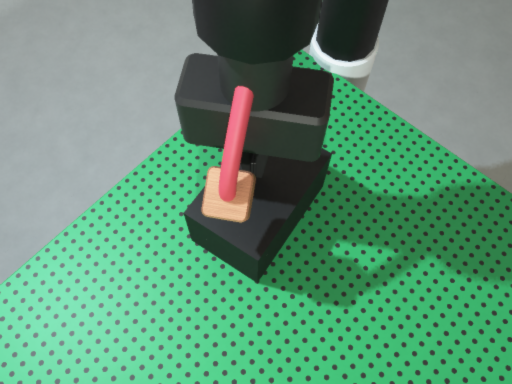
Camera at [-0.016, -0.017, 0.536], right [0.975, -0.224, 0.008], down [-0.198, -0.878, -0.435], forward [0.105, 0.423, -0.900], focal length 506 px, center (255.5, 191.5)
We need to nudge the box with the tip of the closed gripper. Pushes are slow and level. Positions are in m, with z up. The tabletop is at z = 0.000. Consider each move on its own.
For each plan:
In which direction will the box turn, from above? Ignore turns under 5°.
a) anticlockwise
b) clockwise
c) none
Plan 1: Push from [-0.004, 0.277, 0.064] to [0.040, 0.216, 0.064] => c
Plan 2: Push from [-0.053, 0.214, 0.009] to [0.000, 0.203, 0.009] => a
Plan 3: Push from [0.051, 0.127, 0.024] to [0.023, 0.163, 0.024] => b
